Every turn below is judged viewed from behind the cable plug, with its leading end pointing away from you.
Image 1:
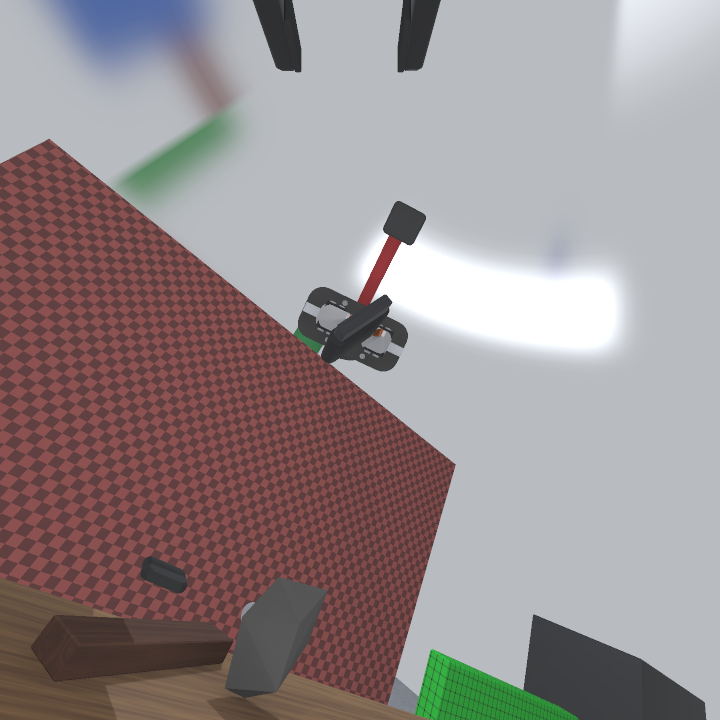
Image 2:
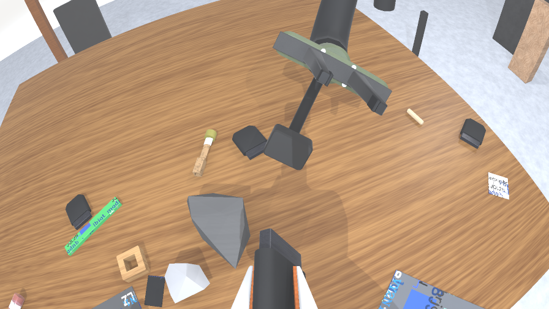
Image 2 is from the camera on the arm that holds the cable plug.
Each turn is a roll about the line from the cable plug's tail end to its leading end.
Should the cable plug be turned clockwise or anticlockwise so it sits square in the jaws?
clockwise
